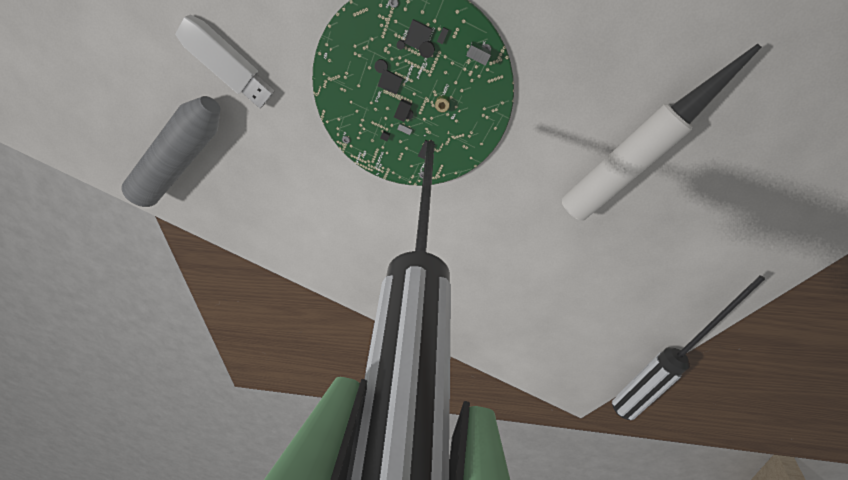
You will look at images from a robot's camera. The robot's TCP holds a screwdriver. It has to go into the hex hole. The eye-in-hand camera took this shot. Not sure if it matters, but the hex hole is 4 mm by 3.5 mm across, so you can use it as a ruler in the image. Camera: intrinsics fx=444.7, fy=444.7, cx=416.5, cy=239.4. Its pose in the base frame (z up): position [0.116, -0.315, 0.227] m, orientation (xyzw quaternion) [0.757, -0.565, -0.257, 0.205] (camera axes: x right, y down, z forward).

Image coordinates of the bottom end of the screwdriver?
[430, 143]

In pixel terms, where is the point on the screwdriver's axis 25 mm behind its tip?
[427, 175]

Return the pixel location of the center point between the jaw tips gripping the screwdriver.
[411, 408]

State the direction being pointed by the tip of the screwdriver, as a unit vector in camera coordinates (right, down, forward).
[0.07, -0.64, 0.77]

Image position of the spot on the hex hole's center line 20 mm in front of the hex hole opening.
[437, 121]

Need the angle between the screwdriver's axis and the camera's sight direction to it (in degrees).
27

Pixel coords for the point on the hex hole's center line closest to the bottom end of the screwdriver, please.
[430, 144]

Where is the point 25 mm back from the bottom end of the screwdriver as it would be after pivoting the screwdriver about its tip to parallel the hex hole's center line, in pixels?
[421, 172]

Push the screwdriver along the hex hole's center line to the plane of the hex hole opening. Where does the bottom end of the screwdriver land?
[442, 104]

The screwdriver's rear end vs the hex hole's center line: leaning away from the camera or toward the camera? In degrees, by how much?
1° away

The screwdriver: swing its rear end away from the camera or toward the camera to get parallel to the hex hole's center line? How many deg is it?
1° toward

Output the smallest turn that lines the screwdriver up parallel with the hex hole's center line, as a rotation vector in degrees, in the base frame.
[-5, 1, 0]

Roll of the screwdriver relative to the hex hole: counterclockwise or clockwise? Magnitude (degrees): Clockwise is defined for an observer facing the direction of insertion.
Can't tell exactly from this view: probably between 0° and 34° counterclockwise. A closer look or another angle would help.

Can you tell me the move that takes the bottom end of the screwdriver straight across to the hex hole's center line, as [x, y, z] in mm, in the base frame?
[-0.7, 0.1, 0.0]

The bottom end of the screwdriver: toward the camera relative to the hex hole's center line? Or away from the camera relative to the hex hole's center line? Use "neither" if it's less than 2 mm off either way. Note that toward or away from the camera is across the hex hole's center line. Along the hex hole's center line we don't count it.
neither

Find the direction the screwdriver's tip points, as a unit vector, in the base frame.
[0.02, 0.10, -1.00]
